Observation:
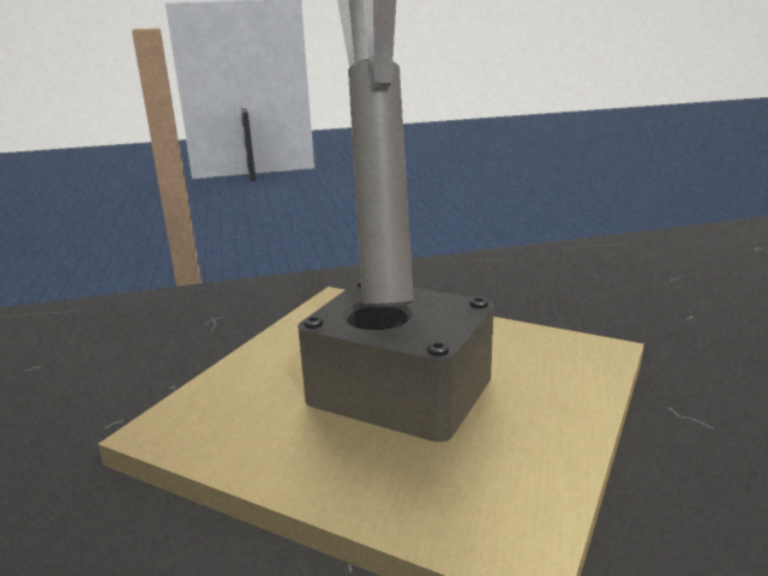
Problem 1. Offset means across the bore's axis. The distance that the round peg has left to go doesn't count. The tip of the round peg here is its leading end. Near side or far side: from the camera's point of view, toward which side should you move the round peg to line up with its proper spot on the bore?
Far side
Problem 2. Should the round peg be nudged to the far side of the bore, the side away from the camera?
Yes
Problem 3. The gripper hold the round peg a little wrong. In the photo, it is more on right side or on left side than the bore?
Right side
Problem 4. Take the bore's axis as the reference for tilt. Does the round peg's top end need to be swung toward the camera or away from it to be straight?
The top end needs to be swung toward the camera.
